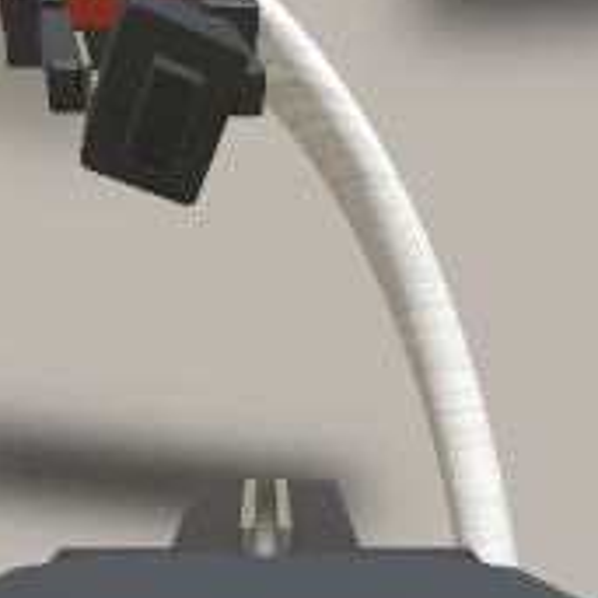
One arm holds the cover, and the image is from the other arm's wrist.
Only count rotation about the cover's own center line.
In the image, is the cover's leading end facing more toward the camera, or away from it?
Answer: Toward

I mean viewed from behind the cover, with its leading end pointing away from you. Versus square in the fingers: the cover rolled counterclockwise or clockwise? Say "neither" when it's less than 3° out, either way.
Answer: Counterclockwise
